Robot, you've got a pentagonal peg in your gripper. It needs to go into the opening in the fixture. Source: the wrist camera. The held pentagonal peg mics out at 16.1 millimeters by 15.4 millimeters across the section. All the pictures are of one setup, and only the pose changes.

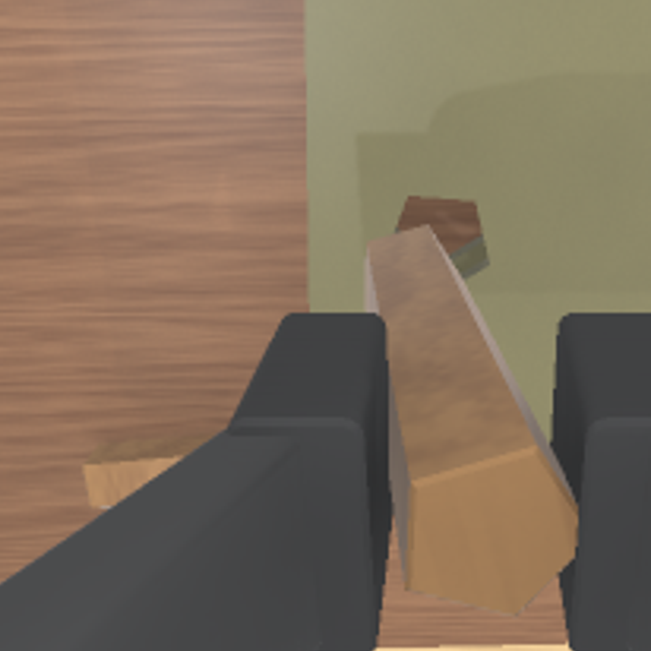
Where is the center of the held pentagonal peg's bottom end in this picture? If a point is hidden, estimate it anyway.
(408, 274)
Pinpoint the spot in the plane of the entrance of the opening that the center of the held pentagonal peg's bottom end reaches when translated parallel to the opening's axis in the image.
(413, 242)

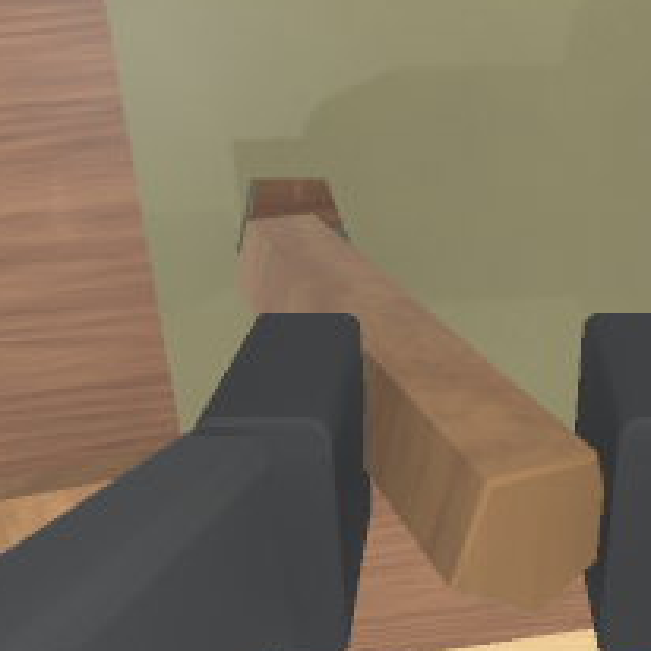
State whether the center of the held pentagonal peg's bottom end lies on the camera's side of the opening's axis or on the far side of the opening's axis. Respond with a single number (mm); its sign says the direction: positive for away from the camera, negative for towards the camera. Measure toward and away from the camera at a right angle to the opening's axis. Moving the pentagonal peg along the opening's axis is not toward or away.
2.2
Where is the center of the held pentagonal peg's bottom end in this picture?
(284, 261)
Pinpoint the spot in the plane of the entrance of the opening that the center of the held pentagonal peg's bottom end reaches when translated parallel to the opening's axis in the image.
(289, 242)

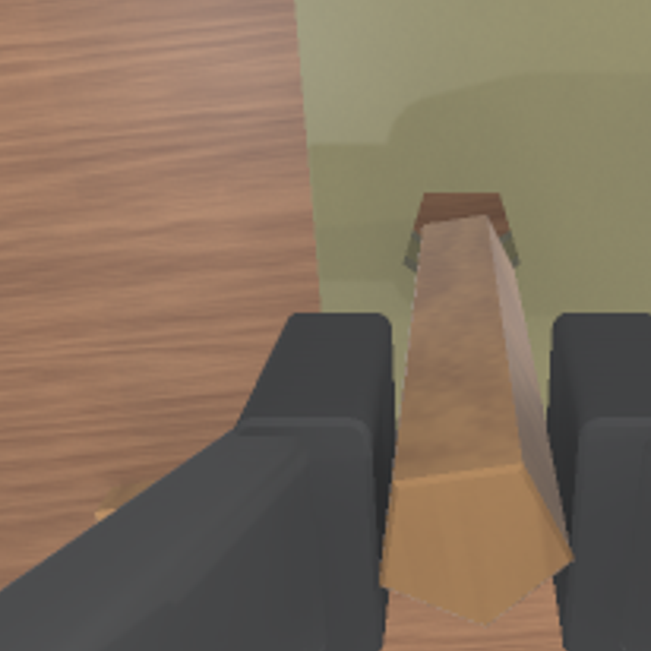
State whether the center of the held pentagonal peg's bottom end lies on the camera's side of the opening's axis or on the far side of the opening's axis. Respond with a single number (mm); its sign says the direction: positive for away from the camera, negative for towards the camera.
2.5
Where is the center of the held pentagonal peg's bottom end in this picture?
(461, 261)
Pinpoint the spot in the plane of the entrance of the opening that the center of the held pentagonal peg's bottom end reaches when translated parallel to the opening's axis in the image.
(461, 260)

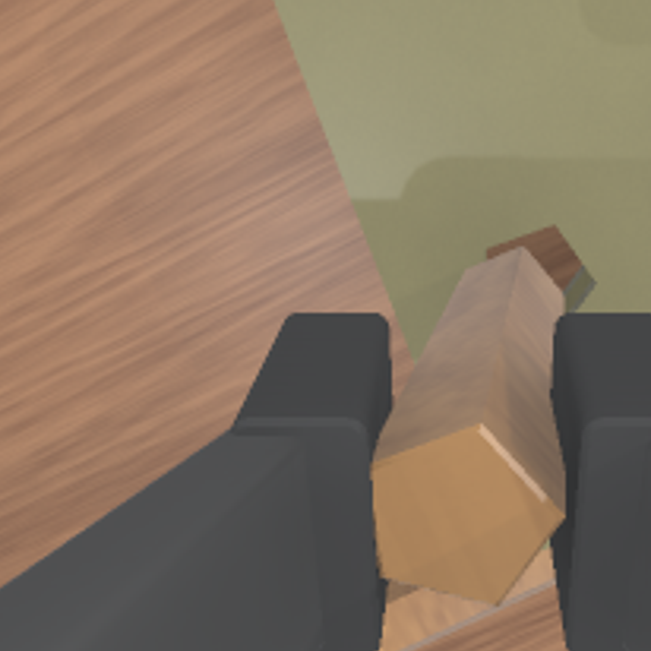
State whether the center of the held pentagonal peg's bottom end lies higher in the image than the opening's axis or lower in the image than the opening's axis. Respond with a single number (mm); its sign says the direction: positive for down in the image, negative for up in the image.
1.8
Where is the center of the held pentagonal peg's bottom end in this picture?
(510, 296)
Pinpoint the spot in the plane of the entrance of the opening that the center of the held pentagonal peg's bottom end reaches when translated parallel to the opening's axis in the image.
(510, 295)

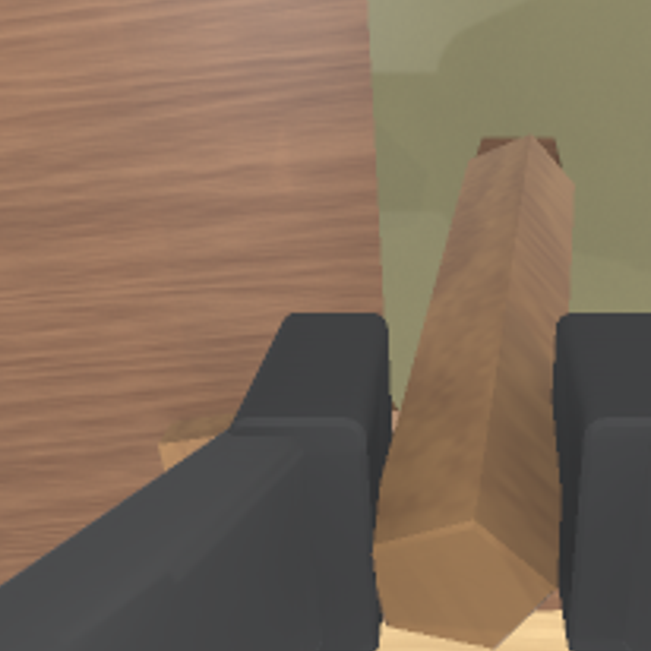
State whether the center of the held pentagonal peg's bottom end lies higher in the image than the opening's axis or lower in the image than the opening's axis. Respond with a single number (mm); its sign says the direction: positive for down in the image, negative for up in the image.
-3.7
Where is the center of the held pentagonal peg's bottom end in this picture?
(518, 187)
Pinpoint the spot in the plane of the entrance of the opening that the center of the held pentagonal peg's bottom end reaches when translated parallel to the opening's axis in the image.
(515, 165)

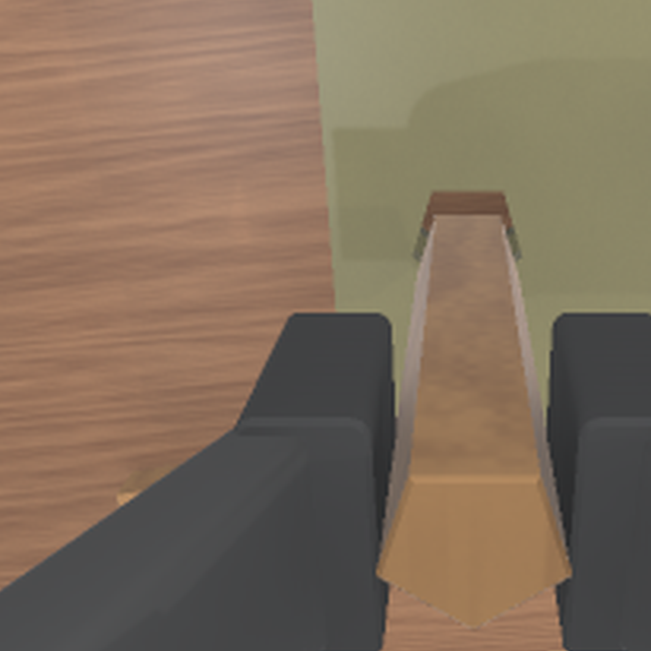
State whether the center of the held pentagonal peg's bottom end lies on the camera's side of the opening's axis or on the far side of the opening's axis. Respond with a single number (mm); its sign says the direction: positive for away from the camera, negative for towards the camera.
0.0
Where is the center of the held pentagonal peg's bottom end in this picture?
(467, 257)
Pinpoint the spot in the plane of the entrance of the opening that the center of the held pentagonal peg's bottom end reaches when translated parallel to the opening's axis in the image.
(467, 239)
